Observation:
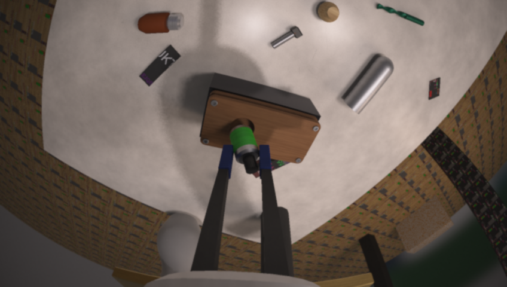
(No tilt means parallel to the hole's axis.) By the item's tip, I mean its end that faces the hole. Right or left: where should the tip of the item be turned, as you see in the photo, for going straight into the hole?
right
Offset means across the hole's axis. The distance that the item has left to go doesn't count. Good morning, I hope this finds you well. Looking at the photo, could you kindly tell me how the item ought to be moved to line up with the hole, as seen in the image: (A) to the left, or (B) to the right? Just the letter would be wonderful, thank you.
B
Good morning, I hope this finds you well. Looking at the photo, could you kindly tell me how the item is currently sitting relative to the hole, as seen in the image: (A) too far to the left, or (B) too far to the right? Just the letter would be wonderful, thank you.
A
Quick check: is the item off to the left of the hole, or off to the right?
It's off to the left.
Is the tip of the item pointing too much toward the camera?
Yes
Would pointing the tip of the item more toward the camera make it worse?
Yes
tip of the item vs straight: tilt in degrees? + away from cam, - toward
-13°
